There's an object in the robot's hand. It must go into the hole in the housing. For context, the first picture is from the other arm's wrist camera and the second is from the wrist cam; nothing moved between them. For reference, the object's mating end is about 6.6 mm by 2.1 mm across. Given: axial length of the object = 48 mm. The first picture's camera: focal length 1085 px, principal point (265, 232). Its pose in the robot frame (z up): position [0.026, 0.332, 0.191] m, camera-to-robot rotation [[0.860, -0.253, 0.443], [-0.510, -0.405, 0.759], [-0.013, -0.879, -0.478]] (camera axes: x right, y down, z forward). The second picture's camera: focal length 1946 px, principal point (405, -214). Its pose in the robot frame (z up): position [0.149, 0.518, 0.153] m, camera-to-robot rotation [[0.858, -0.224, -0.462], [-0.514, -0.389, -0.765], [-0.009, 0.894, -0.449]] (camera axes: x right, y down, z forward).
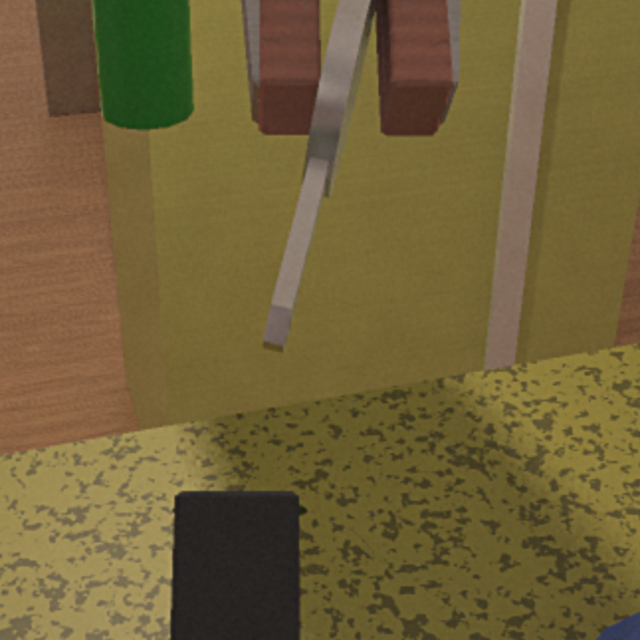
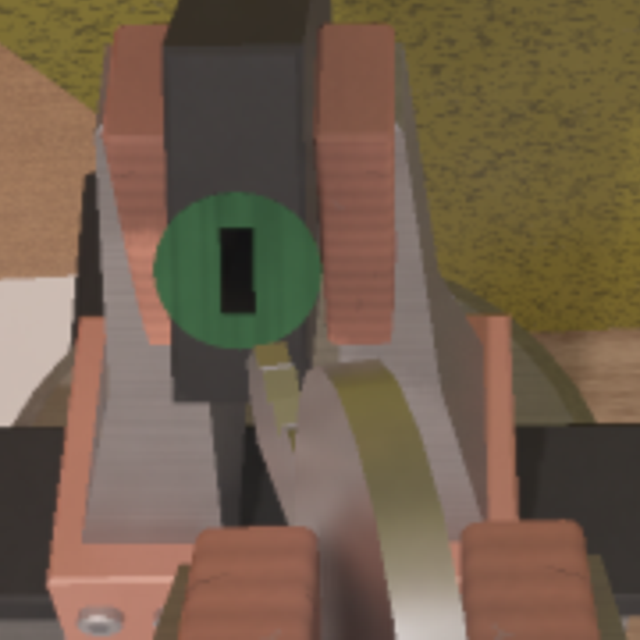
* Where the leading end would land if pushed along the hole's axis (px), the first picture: (273, 511)
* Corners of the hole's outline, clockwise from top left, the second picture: (219, 227), (253, 226), (255, 314), (221, 315)
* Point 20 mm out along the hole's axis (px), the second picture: (211, 408)
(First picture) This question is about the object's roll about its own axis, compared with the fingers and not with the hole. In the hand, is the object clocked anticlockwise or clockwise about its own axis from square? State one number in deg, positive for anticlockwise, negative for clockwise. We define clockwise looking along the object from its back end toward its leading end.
0
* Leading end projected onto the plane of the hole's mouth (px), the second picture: (279, 266)
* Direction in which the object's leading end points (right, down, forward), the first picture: [-0.24, 0.86, -0.45]
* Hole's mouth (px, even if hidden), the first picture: (240, 511)
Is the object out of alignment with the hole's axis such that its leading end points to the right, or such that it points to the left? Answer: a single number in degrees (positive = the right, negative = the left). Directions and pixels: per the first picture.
-14
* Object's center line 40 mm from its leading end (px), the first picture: (354, 32)
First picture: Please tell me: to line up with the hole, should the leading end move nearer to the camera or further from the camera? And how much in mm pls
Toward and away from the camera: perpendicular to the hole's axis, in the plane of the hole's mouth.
0 mm
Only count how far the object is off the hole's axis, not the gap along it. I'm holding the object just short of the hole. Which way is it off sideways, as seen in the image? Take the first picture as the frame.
Right.
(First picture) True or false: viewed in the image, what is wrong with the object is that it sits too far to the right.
True
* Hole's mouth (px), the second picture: (237, 271)
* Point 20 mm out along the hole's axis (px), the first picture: (242, 307)
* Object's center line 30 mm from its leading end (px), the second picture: (361, 610)
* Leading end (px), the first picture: (273, 346)
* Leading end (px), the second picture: (263, 372)
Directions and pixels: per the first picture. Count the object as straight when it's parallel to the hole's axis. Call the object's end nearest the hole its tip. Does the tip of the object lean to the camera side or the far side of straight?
It leans to the camera side, by 4°.
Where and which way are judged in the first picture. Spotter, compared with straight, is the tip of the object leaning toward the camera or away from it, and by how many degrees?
Toward the camera, 4°
